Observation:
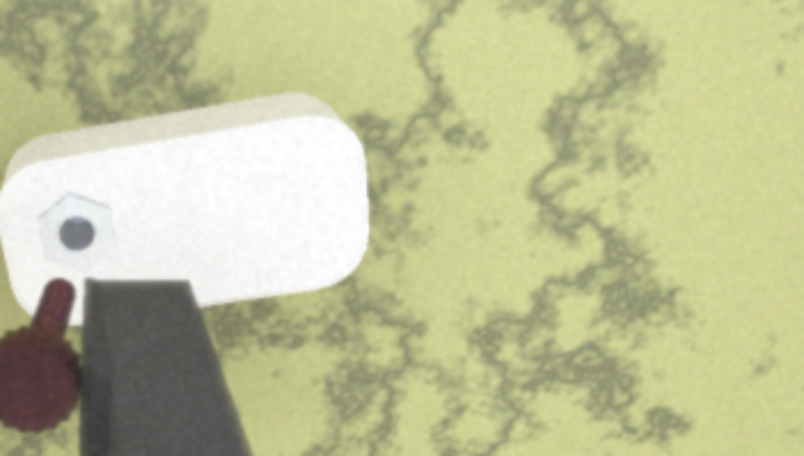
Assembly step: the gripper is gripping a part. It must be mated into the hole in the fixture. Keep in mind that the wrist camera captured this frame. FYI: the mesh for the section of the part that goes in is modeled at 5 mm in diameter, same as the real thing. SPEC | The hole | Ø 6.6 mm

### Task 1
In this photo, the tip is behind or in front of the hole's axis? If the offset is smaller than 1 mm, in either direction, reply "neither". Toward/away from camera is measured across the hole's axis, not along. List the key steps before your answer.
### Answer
Tip at [60, 292], hole at [76, 235]
Gap along the axis ≈ 40.6 mm
Pushed straight in, it lands at [67, 198]
Its miss has a component of 36.2 px toward the viewer
Scale that way ≈ 5.24 px/mm
Offset = 36.2 / 5.24 = 6.9 mm
Answer: in front
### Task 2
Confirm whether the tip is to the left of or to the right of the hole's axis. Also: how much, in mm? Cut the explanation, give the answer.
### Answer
left, 2.1 mm
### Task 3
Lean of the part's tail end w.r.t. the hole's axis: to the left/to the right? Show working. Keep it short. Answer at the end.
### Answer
Tip at [60, 292]
20 mm back along its center line: [37, 360]
If it were straight, that would be at [54, 360]
The difference has a component of 17.0 px to the left
At about 8.17 px/mm, that's 17.0 / 8.17 = 2.1 mm
Its tail end leans asin(2.1 / 20) = 6° that way, so its tip points to the right
Answer: left
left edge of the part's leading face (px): [43, 290]
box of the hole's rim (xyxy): [58, 218, 94, 252]
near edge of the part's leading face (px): [60, 276]
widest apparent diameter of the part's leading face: 34 px
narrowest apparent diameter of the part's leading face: 30 px
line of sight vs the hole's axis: 21 deg
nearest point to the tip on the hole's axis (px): [71, 336]
